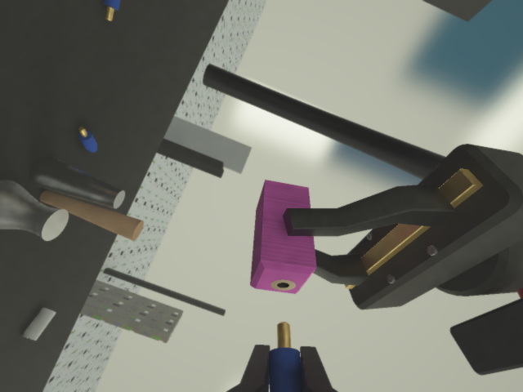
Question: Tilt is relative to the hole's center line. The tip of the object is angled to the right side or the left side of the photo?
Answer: It is angled to the left side.
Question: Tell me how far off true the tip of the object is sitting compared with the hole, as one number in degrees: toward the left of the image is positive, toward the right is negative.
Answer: 2°
